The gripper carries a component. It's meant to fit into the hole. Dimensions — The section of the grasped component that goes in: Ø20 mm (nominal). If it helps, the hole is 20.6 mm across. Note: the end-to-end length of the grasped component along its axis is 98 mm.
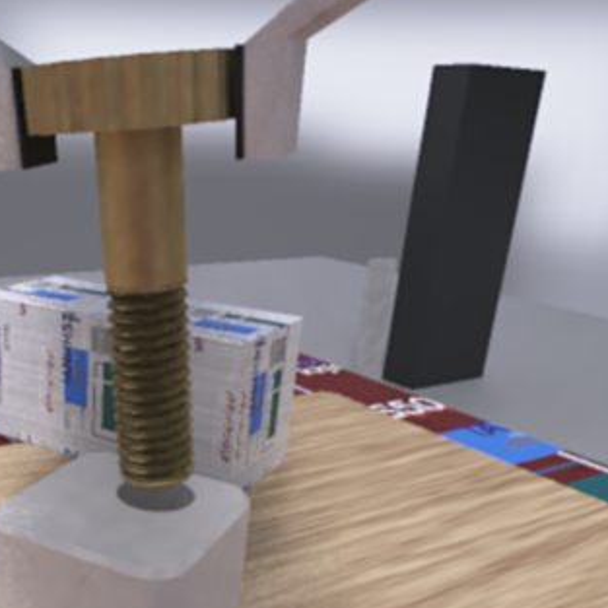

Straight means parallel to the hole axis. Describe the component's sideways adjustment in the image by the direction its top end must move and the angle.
Right, 6°
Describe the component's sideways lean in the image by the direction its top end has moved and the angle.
Left, 6°
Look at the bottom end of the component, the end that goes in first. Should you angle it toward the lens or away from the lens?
toward
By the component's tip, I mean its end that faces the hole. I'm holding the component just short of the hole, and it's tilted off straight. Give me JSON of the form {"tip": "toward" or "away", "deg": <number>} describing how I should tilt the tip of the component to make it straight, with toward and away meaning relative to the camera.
{"tip": "toward", "deg": 2}
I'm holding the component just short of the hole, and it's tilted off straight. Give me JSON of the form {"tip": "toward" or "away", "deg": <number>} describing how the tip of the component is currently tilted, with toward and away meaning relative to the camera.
{"tip": "away", "deg": 2}
